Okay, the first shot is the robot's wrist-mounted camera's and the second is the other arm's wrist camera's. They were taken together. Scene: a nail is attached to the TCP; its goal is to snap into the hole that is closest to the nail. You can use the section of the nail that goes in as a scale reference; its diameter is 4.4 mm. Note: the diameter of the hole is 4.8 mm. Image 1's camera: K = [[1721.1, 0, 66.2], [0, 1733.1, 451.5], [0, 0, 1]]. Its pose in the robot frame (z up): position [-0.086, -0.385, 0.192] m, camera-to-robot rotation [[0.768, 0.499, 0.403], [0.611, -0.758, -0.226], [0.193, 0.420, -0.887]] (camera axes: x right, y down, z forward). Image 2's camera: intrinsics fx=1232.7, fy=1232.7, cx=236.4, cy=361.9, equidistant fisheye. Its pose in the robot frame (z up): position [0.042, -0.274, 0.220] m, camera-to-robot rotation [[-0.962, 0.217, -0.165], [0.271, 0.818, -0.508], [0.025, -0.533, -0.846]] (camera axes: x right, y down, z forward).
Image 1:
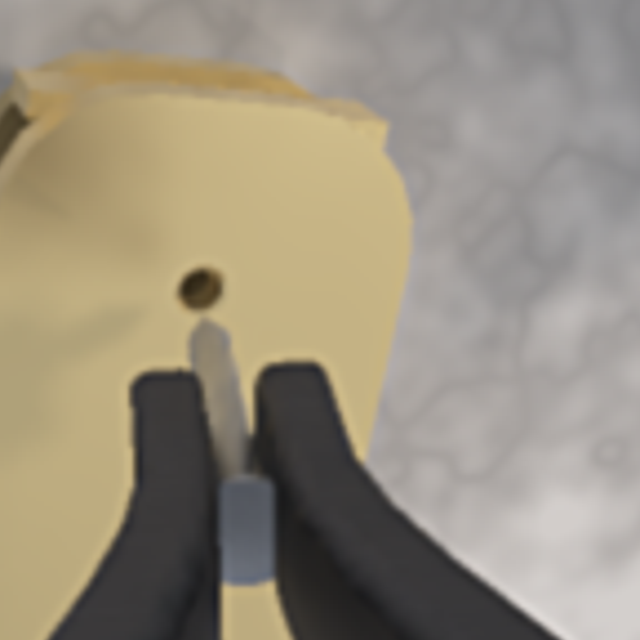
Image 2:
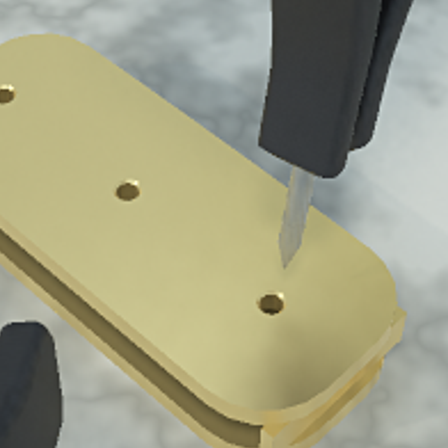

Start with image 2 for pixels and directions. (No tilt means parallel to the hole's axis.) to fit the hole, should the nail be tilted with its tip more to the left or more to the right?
right
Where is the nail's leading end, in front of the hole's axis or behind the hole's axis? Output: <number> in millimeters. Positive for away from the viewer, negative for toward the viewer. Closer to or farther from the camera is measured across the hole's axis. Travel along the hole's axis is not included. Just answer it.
2
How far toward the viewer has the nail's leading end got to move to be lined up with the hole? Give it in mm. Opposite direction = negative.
2
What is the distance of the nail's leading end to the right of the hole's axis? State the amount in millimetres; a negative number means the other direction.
2
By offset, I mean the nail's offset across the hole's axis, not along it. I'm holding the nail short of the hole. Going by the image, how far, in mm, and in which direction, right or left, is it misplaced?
2 mm, right
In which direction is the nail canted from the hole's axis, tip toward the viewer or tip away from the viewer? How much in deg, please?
10 deg toward
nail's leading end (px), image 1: (204, 318)
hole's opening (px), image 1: (202, 292)
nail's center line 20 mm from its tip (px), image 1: (219, 399)
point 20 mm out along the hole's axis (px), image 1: (255, 361)
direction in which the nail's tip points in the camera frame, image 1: [0.00, -0.44, 0.90]
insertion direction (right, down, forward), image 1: [-0.19, -0.42, 0.89]
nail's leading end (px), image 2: (284, 267)
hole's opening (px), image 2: (271, 302)
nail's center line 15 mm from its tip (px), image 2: (296, 209)
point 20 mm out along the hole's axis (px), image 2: (276, 240)
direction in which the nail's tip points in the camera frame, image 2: [-0.12, 0.66, 0.74]
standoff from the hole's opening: 10 mm
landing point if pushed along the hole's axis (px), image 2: (281, 296)
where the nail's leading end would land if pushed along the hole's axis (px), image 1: (181, 287)
